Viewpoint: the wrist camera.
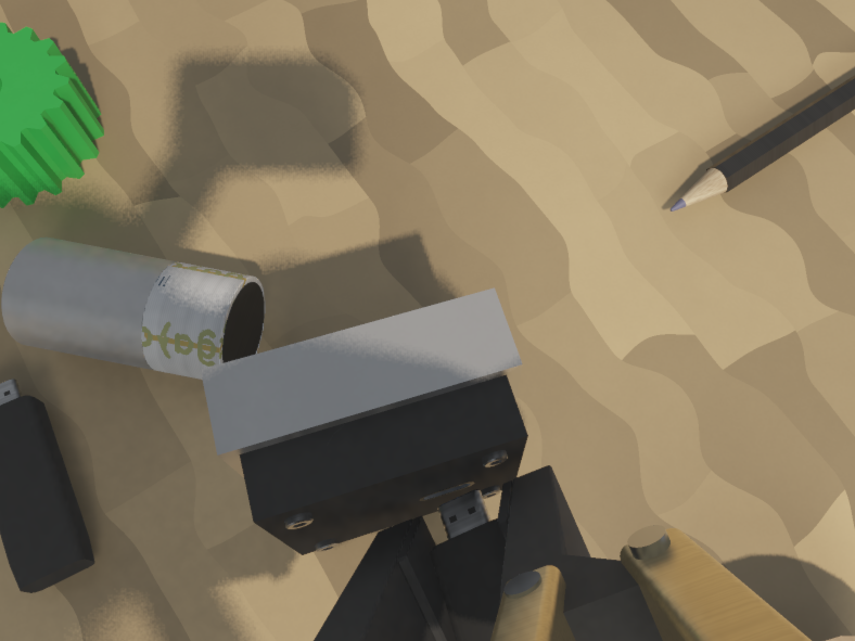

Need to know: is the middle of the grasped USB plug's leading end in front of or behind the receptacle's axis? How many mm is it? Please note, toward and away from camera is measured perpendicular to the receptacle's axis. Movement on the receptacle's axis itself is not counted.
1 mm in front
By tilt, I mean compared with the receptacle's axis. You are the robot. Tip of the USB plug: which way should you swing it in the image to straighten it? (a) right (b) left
a
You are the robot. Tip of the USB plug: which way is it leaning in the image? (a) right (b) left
b
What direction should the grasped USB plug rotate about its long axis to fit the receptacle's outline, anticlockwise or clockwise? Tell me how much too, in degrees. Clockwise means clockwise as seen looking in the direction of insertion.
18° clockwise
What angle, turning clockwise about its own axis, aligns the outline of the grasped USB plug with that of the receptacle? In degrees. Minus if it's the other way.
18
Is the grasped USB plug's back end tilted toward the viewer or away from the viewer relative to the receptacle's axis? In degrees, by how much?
6° toward
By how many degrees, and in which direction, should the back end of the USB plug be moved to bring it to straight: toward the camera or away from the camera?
6°, away from the camera
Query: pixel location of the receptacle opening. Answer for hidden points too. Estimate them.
(446, 491)
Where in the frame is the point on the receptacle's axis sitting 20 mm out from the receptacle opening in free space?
(481, 603)
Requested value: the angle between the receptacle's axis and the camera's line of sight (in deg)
78
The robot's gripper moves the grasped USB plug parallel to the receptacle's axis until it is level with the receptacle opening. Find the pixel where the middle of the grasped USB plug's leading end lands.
(455, 487)
